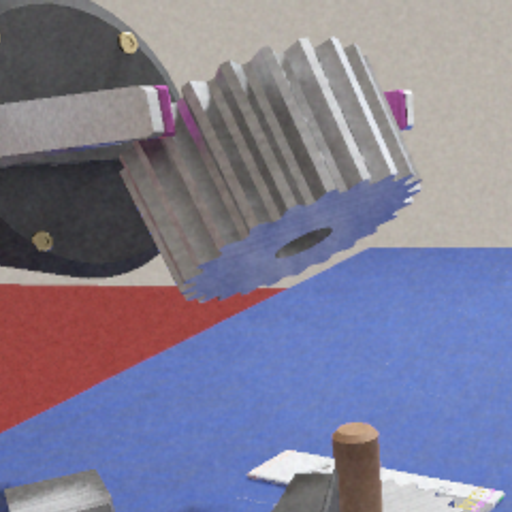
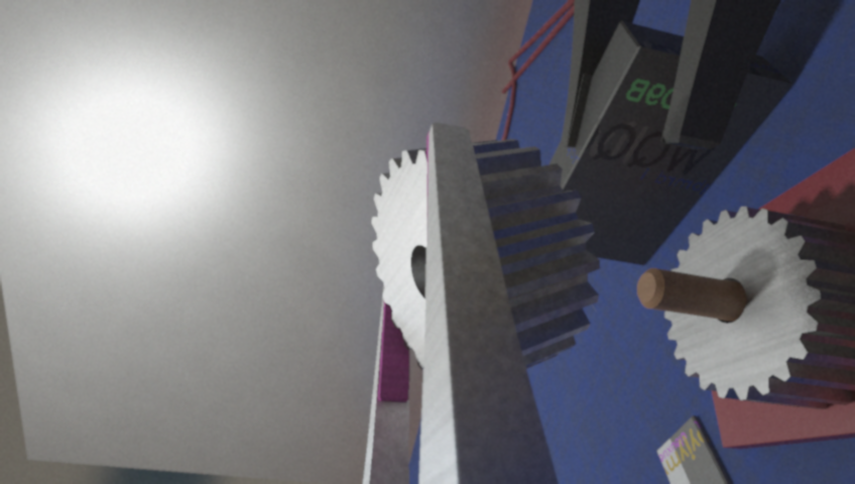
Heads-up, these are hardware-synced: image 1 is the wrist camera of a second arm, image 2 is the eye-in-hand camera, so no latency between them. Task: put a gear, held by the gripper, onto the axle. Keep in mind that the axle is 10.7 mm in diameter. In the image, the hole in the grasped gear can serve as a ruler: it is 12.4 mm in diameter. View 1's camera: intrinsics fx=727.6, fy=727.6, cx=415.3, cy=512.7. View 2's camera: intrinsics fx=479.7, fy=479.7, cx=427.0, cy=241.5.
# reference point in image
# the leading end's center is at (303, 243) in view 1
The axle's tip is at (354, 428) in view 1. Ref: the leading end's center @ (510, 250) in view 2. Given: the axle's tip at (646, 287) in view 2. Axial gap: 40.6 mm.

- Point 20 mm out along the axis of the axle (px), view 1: (348, 340)
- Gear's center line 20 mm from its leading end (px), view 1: (256, 143)
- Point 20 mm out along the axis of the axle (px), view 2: (575, 276)
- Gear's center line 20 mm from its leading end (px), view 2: (438, 269)
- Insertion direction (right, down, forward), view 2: [0.97, 0.16, 0.16]
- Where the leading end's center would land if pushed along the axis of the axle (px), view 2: (666, 276)
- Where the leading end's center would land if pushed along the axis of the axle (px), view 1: (322, 437)
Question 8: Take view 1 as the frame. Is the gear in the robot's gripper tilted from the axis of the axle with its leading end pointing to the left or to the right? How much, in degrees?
Right, 21°
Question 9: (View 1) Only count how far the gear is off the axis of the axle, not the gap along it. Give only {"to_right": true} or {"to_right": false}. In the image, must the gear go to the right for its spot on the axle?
{"to_right": true}
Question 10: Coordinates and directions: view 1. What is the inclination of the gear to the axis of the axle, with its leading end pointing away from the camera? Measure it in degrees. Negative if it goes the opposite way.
-20
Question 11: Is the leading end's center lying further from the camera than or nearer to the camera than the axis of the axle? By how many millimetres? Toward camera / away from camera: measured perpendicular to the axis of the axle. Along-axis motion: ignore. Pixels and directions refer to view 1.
Nearer, 4 mm
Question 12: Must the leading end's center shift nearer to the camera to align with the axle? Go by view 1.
No
